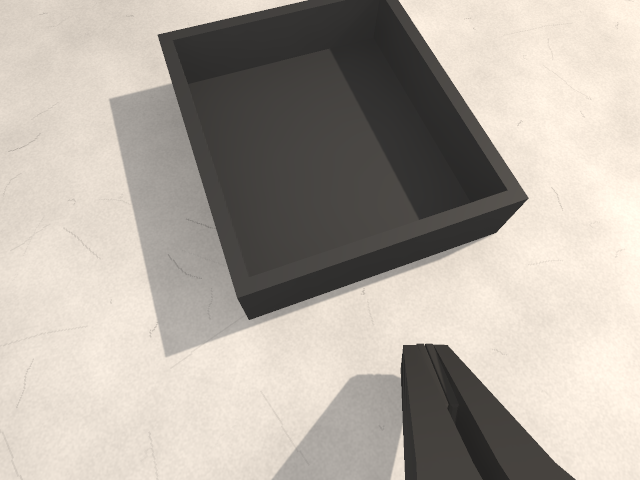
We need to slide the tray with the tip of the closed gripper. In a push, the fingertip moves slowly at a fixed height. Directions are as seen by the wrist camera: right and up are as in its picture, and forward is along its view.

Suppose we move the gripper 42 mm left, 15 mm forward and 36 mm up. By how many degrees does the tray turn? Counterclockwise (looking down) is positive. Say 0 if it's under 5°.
-22

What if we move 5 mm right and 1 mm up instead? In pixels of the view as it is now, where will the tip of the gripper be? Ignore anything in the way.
(442, 351)

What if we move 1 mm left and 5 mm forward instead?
(414, 349)

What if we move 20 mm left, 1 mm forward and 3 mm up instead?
(341, 341)
